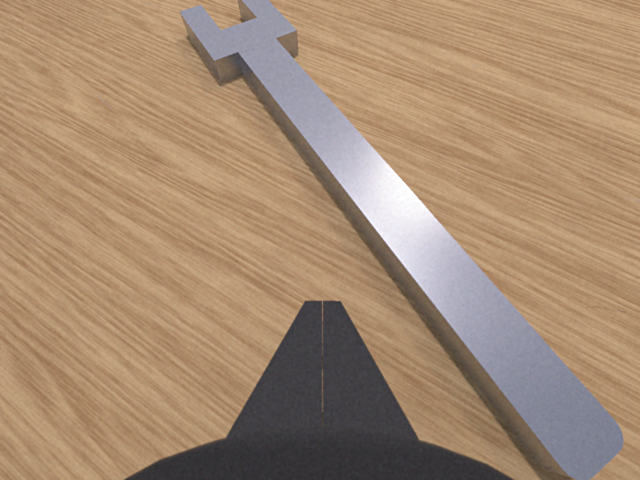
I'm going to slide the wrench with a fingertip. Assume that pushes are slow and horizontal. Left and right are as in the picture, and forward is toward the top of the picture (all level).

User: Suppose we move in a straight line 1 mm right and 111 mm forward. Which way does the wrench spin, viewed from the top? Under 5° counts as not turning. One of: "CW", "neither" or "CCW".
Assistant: neither

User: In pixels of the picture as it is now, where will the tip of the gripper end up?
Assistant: (324, 99)

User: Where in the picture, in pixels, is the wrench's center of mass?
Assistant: (325, 138)

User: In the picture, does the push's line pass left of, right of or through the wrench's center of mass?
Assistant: Through it

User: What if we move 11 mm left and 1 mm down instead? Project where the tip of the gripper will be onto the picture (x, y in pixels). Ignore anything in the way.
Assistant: (292, 315)

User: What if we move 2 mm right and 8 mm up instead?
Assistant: (327, 309)

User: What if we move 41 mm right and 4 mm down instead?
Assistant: (433, 317)
